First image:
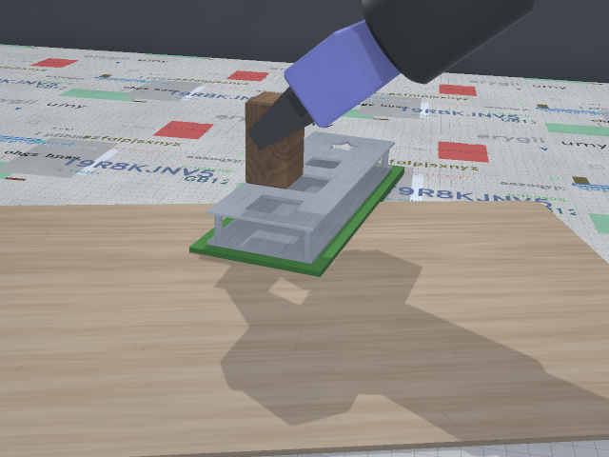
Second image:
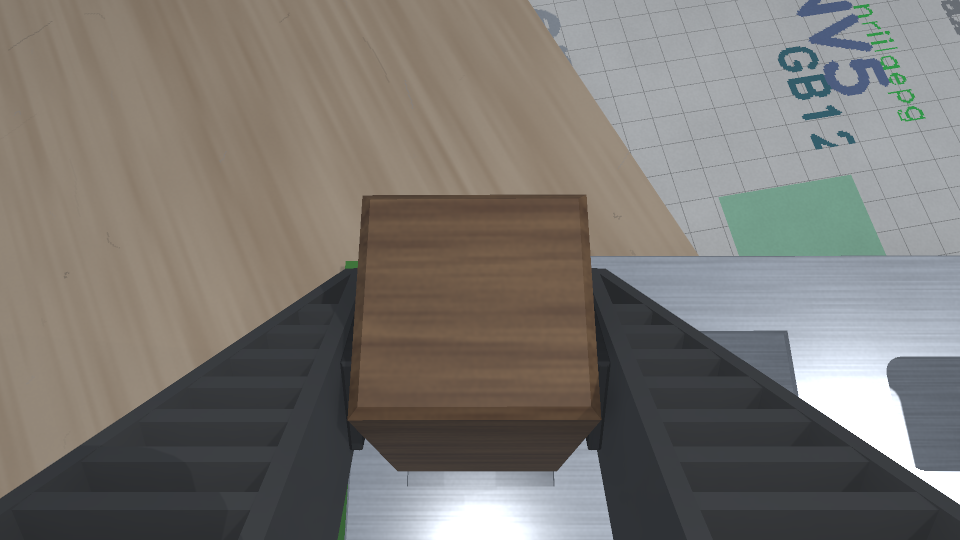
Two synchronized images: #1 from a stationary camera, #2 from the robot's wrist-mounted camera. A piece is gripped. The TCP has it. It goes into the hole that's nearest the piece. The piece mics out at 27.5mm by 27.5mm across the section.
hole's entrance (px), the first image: [274, 205]
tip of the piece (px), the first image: [274, 179]
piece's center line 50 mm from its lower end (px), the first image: [275, 100]
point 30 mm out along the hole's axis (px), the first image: [275, 159]
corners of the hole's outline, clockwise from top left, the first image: [244, 209], [262, 194], [304, 201], [287, 216]
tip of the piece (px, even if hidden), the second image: [477, 393]
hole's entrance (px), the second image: [480, 412]
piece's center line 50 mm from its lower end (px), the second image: [474, 301]
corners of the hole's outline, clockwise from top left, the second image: [411, 343], [548, 343], [554, 486], [406, 486]
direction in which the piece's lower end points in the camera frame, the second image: [0.01, 0.37, 0.93]
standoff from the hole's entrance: 17.0 mm
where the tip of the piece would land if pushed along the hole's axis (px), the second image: [477, 411]
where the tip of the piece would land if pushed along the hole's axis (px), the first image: [274, 205]

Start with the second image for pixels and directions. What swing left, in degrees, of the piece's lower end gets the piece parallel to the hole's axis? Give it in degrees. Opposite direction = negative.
0
